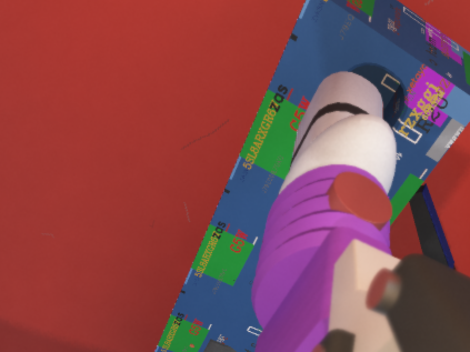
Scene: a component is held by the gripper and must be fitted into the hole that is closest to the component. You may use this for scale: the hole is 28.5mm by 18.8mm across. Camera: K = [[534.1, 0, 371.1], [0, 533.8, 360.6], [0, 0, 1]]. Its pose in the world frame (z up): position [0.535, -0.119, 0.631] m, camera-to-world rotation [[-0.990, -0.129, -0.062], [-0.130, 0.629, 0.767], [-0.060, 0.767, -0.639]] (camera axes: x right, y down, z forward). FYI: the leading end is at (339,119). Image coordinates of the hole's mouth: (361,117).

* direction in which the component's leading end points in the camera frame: [0.03, -0.81, 0.58]
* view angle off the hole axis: 26.0°
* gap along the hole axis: 11.4 mm
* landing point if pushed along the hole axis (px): (343,100)
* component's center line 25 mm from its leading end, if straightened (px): (329,169)

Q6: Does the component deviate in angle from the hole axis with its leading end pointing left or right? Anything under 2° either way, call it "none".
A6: left

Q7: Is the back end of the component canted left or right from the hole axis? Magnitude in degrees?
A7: right, 2.5°

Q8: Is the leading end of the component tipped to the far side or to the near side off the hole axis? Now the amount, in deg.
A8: near side, 3.6°

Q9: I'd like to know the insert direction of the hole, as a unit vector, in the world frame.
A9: [0.00, 0.00, -1.00]

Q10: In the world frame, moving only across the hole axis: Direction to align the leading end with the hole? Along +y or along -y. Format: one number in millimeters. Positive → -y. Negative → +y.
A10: -3.9

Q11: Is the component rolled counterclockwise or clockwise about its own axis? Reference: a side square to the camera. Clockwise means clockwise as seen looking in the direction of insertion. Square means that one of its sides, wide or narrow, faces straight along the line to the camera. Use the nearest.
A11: clockwise

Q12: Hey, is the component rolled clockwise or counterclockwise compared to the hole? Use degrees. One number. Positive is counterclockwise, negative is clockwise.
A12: 0.0

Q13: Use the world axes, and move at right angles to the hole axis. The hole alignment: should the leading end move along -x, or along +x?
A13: -x

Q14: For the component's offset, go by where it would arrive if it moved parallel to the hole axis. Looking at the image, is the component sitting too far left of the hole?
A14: Yes

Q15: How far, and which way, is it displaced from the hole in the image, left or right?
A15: 6.0 mm left

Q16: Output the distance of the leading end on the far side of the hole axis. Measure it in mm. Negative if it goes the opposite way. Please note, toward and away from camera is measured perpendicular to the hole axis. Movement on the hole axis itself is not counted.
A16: -3.5

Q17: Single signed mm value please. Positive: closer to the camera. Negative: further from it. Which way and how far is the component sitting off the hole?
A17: 3.5

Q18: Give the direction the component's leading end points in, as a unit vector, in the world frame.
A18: [0.04, -0.07, -1.00]
